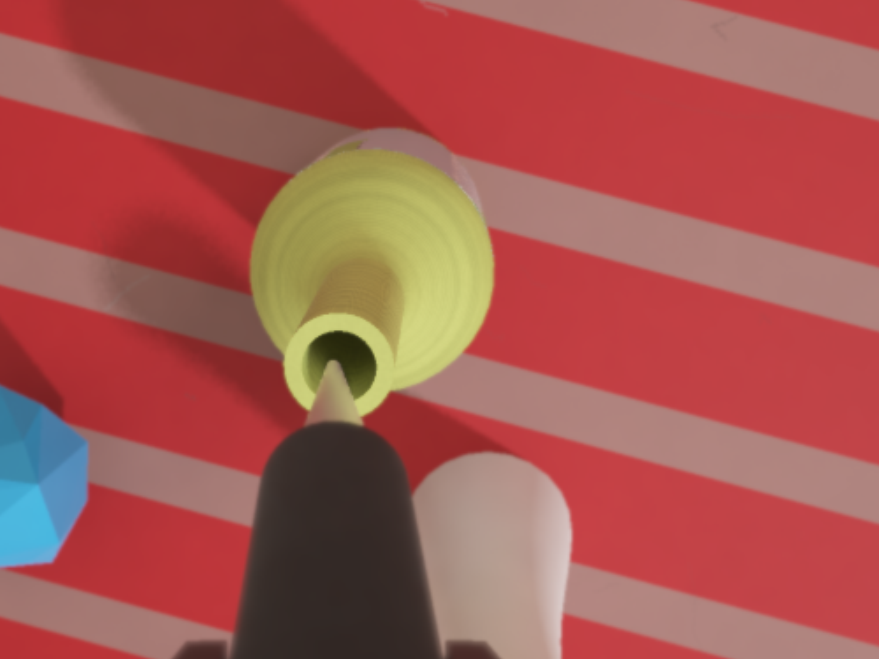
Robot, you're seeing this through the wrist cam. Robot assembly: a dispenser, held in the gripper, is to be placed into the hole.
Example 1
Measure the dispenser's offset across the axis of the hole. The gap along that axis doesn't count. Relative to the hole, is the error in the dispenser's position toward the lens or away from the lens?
Toward the lens

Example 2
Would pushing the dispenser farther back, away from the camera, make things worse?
No

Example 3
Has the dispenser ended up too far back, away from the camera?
No

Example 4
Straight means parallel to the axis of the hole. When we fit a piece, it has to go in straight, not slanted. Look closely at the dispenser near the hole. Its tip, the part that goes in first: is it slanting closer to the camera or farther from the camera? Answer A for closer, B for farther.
B

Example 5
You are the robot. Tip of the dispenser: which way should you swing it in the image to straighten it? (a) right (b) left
a

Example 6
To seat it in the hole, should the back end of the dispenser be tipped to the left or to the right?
left

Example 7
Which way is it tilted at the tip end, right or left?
left
